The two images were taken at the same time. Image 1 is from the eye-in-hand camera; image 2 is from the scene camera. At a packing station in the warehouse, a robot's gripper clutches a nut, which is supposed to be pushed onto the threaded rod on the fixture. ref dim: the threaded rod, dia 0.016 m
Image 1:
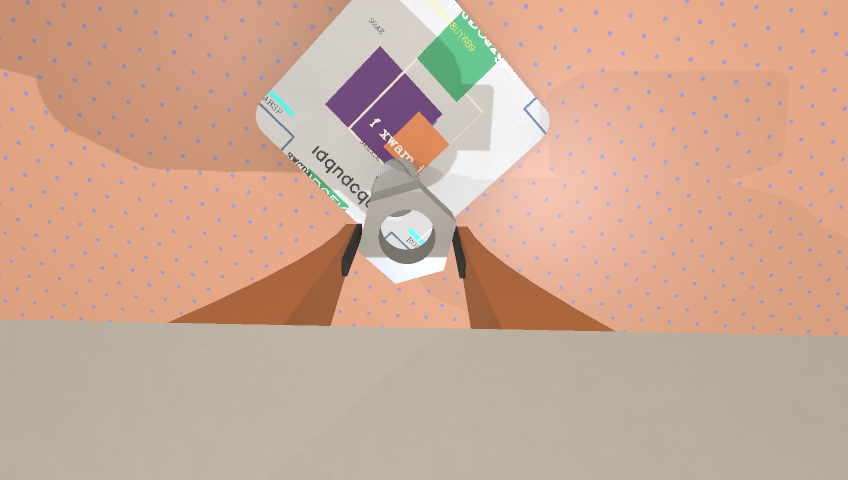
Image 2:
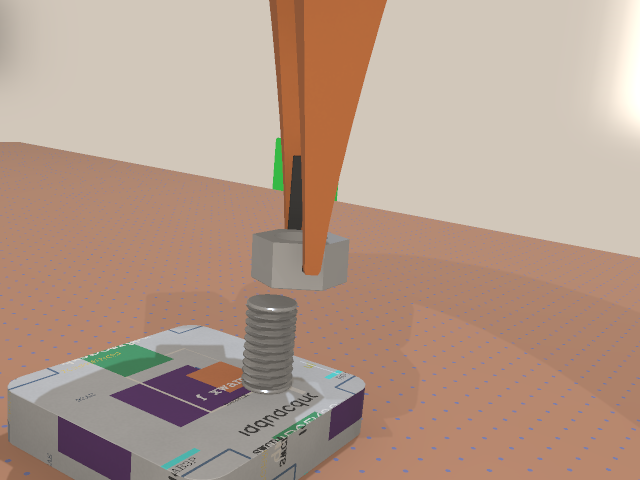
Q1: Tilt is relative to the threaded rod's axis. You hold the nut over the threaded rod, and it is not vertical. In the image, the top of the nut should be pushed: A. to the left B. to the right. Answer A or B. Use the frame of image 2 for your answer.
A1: B

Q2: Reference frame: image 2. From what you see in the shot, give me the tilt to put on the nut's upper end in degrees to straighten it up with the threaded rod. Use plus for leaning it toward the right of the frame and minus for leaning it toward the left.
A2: 1.8°

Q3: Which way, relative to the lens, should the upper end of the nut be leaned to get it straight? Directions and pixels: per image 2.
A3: Toward the lens

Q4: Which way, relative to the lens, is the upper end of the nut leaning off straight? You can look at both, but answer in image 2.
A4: Away from the lens

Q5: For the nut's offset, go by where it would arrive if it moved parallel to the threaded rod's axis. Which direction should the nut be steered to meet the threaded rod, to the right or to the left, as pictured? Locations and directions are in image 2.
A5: It should be steered to the left.

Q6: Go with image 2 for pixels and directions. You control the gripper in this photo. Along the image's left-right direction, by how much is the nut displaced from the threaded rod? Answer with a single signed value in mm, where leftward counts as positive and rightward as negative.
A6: -8 mm

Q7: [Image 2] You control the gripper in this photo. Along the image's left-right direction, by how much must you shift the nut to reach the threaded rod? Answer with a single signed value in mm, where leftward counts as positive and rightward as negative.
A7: +8 mm

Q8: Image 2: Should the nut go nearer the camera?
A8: Yes

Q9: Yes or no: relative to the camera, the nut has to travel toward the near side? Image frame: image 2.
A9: Yes
